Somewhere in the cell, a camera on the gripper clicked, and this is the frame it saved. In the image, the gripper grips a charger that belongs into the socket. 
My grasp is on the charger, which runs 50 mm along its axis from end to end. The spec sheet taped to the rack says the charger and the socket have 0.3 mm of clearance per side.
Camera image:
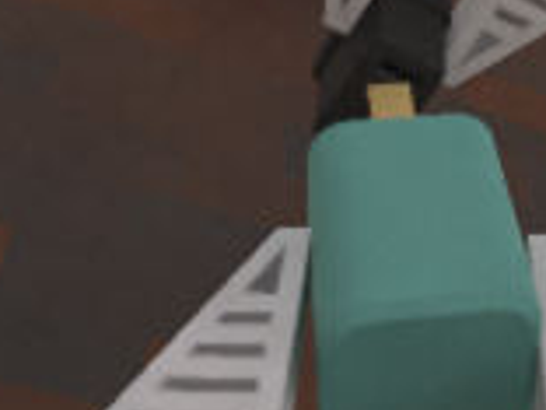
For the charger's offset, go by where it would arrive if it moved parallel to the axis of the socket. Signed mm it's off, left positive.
-1 mm
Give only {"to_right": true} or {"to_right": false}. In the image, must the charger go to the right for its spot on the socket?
{"to_right": false}
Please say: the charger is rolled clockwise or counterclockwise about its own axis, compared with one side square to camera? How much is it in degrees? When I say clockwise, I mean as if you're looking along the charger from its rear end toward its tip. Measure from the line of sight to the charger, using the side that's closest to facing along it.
Clockwise, 8.8 degrees
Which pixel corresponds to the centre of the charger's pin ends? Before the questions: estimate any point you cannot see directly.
(386, 119)
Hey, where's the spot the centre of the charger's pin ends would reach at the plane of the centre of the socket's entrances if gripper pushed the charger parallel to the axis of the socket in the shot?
(387, 108)
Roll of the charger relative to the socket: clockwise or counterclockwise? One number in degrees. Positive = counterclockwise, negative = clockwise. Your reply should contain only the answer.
30.2
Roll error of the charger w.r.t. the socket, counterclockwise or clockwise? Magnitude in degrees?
Counterclockwise, 30.2 degrees
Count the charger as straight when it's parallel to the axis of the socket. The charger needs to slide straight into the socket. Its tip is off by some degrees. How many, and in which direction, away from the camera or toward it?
4.7 degrees, toward the camera.
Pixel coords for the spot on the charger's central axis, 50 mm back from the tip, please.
(432, 394)
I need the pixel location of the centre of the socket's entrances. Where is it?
(379, 103)
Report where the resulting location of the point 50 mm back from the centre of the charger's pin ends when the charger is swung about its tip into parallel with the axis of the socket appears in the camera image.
(378, 371)
